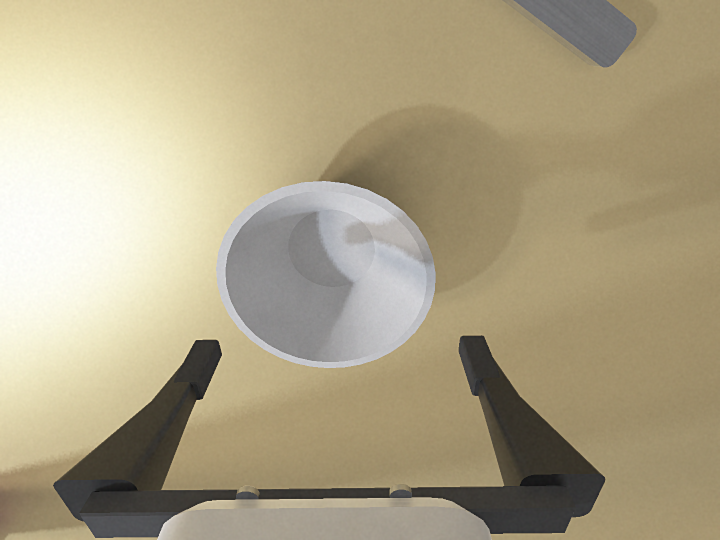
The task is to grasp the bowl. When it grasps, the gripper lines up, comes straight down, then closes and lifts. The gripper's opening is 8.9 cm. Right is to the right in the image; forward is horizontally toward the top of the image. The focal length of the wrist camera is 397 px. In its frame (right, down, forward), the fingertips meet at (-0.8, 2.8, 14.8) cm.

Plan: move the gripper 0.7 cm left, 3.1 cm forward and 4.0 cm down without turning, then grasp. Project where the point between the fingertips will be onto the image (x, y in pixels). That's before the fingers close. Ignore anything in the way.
(326, 225)

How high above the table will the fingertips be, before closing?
1.3 cm

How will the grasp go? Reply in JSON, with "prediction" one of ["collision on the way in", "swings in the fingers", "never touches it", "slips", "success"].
{"prediction": "success"}

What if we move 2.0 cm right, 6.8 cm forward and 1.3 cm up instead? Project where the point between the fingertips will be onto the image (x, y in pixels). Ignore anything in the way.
(408, 177)

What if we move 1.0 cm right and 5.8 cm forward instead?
(366, 195)

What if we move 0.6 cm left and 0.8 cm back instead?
(325, 360)

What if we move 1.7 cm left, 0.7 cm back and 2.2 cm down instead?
(303, 323)

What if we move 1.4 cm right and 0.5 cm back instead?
(376, 355)

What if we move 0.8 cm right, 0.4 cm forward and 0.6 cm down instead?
(360, 326)

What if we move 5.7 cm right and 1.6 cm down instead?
(481, 319)

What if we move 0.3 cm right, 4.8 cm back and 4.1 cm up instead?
(347, 531)
